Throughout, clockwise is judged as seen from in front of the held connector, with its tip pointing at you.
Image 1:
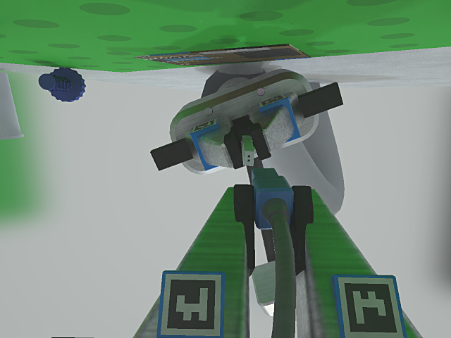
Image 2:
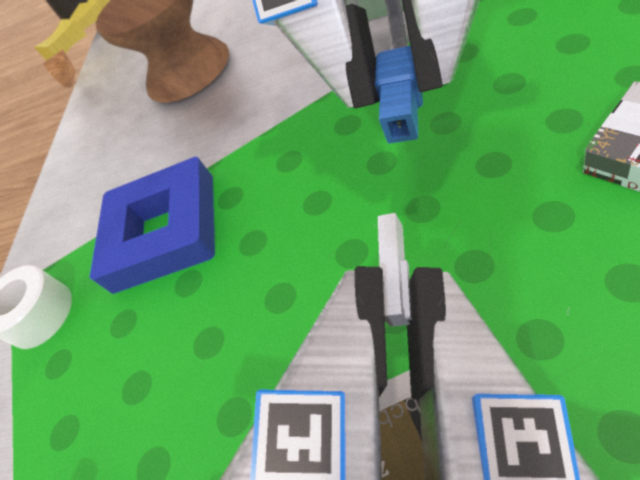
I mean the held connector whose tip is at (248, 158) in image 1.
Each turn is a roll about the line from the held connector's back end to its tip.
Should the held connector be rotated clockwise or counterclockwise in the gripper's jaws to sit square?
Counterclockwise
